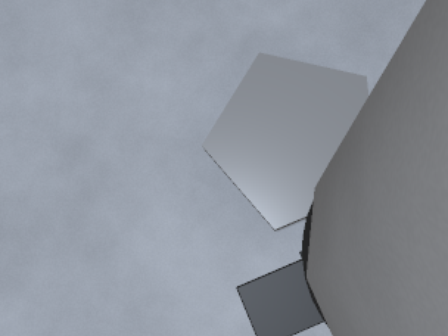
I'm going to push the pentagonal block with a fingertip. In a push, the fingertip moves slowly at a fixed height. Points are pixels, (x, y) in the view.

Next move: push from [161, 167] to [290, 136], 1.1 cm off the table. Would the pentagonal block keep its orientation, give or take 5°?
No
